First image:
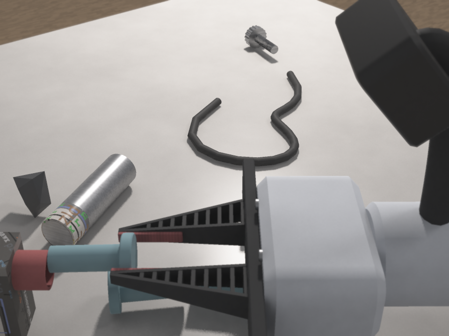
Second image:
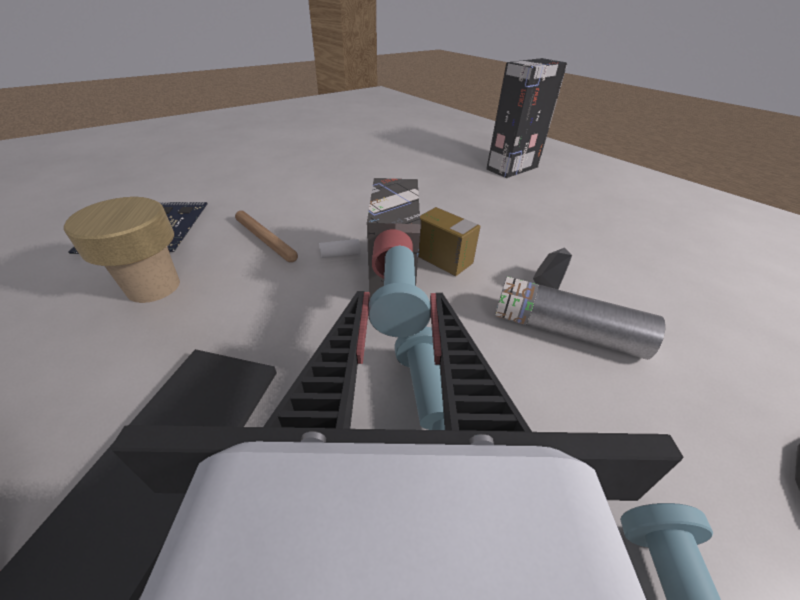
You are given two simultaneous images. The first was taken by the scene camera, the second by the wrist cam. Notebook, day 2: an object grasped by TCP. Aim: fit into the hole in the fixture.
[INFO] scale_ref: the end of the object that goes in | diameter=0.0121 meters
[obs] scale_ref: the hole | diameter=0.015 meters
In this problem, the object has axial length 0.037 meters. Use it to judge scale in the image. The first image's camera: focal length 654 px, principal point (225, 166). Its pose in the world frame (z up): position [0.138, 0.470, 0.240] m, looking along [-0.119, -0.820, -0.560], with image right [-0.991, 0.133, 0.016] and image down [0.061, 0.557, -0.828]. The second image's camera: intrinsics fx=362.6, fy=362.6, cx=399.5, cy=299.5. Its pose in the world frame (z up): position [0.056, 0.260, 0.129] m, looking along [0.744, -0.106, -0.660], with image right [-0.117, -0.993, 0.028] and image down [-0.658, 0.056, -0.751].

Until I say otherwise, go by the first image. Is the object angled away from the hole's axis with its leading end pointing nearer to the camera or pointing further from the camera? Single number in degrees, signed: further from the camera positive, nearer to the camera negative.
+1
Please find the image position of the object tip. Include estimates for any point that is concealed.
(50, 259)
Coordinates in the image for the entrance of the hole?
(49, 270)
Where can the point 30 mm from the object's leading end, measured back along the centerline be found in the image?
(118, 257)
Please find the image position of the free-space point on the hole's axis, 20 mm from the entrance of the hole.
(94, 270)
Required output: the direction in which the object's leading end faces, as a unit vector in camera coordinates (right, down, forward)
[-1.00, 0.02, 0.00]
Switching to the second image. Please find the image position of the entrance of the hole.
(392, 264)
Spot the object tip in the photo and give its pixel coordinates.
(399, 257)
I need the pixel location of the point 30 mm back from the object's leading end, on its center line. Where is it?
(399, 302)
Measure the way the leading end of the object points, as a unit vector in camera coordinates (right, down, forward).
[0.00, -0.63, 0.77]
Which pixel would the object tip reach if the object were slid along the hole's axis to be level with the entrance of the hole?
(399, 257)
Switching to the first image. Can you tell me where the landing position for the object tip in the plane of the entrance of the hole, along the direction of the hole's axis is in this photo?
(50, 259)
